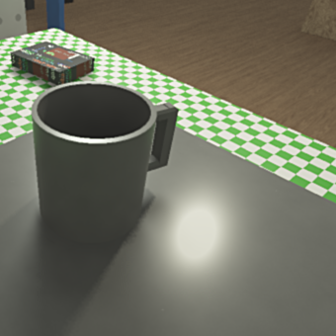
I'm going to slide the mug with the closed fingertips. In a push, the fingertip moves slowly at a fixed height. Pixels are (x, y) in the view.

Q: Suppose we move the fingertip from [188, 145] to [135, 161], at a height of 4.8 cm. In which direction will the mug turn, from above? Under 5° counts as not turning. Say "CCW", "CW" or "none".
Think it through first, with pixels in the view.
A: In the view, it goes mostly left.
The center of mass is at [98, 165]. Projected to the push's height, it's at [99, 152].
The push's line passes below the center of mass.
Pushing left, below the center of mass, turns it clockwise.
Answer: CW
